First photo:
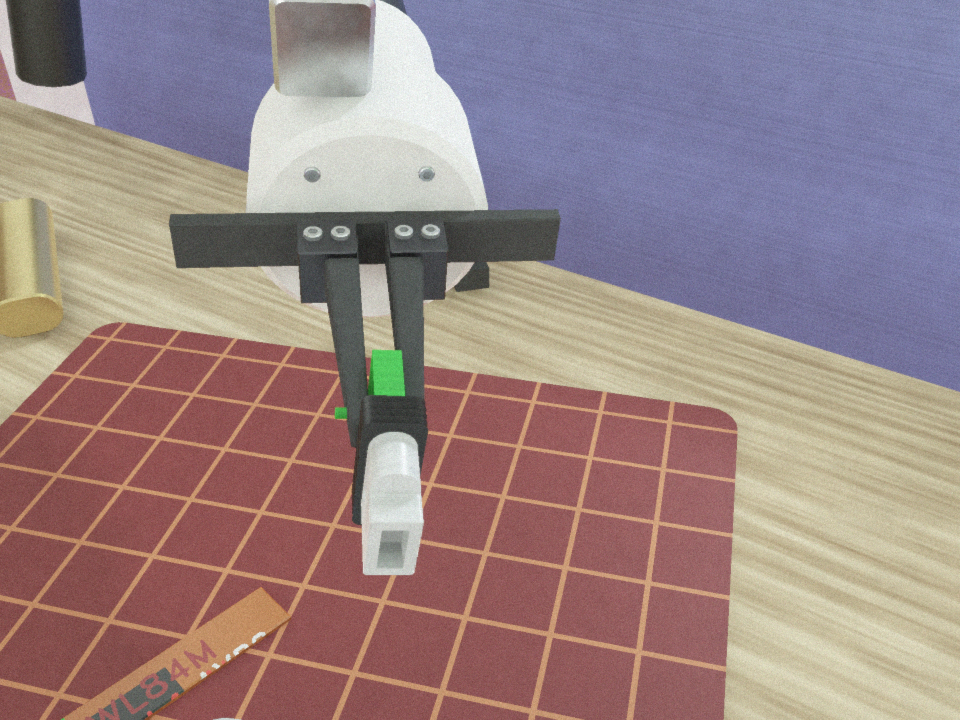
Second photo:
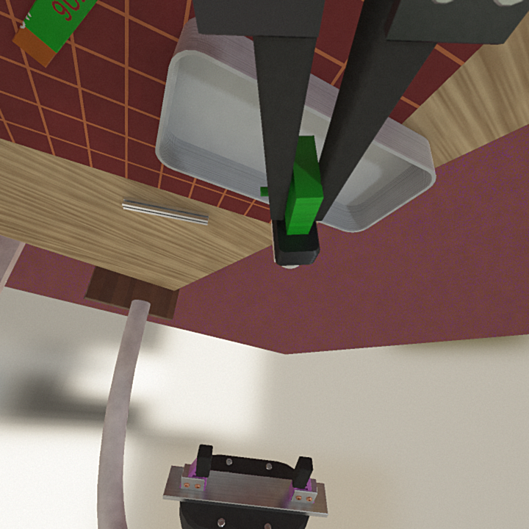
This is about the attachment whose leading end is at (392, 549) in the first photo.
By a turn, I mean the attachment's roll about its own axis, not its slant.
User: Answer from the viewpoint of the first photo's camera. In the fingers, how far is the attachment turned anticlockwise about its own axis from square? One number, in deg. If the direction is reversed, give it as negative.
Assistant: -5
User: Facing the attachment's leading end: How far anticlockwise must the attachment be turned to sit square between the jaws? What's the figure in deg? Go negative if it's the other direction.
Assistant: 5
